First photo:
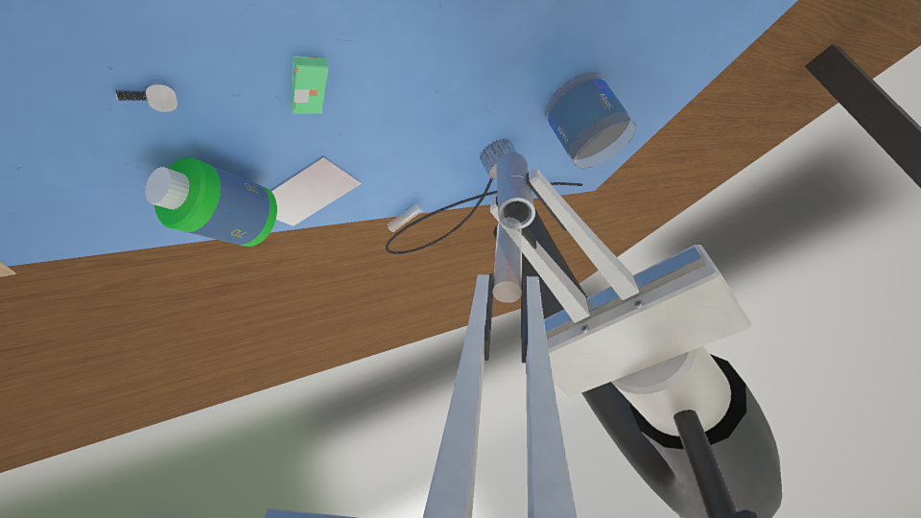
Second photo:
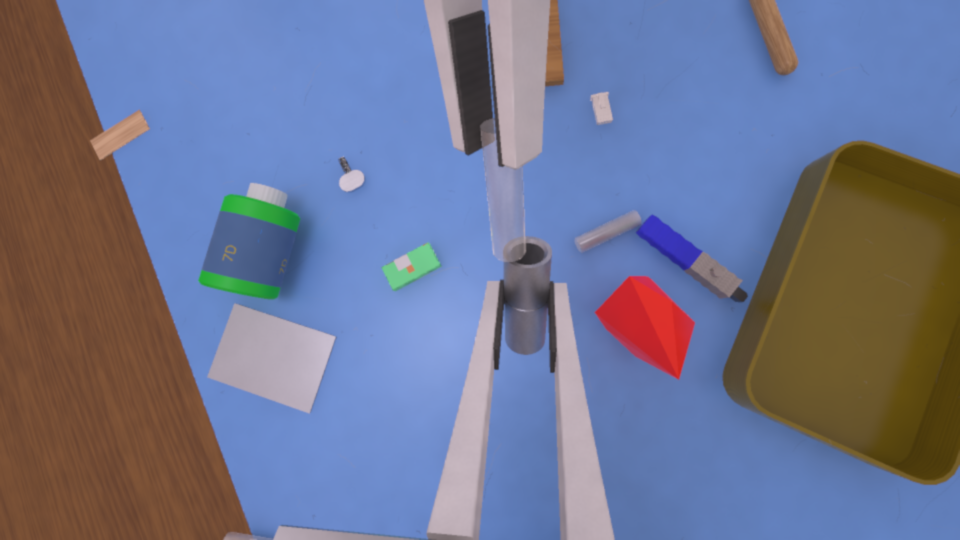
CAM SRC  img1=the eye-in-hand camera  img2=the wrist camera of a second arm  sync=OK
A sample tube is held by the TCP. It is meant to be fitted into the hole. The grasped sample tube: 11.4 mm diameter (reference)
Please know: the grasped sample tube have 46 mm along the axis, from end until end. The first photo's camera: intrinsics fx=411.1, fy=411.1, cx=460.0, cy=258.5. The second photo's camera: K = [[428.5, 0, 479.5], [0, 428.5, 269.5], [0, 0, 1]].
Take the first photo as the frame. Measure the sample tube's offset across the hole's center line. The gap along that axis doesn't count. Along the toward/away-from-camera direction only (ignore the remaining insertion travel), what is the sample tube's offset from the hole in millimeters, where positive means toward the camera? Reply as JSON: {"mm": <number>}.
{"mm": -6}
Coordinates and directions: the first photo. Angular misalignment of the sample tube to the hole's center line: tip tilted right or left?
right
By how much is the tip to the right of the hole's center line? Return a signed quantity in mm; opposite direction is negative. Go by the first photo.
-4
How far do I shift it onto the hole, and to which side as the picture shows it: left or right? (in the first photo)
4 mm to the right
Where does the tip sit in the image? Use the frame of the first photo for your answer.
[509, 226]
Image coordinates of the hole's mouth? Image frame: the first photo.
[516, 213]
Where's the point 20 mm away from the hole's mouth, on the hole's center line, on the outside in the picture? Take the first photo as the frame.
[519, 238]
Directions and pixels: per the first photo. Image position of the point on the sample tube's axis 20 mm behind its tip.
[508, 252]
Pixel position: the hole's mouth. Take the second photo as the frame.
[527, 251]
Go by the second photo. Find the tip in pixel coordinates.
[509, 252]
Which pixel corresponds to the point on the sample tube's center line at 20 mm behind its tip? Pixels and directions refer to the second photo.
[506, 203]
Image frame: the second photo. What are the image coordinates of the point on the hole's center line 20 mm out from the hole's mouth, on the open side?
[528, 204]
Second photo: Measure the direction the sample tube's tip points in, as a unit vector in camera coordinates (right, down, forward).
[0.10, 0.76, 0.65]
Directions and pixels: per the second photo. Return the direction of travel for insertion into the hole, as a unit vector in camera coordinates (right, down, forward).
[0.05, 0.73, 0.68]
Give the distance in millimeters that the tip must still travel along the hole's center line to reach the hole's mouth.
2 mm
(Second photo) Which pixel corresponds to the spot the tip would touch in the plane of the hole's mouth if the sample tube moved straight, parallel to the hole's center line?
[509, 256]
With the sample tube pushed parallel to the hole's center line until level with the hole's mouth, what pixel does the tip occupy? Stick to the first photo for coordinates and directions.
[509, 224]
